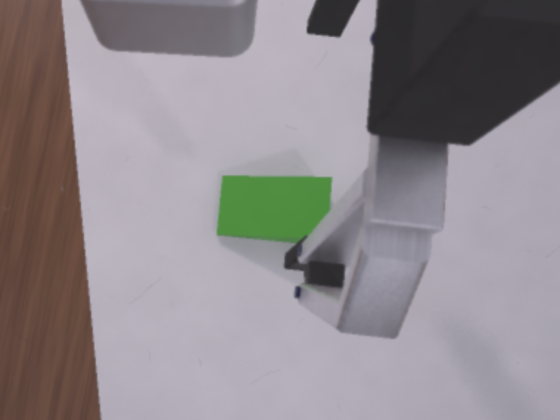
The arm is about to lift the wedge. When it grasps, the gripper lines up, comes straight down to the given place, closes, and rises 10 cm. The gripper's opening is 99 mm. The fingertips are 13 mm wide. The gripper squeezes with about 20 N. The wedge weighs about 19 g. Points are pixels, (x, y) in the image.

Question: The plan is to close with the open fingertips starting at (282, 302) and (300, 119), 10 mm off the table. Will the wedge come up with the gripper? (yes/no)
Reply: yes
